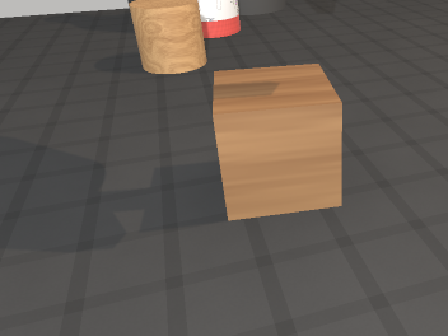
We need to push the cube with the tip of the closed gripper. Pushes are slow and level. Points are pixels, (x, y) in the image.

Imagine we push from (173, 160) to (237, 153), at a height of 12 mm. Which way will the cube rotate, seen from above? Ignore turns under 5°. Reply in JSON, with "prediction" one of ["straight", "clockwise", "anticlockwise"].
{"prediction": "clockwise"}
